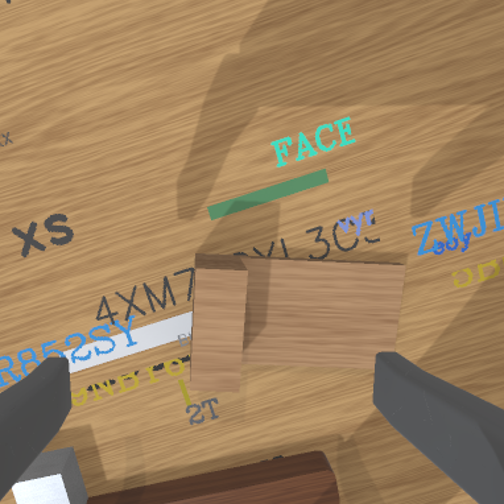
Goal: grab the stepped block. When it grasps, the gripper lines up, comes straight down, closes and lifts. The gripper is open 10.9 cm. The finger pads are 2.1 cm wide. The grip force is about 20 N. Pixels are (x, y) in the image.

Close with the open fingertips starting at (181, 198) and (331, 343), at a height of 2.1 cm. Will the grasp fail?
Yes.
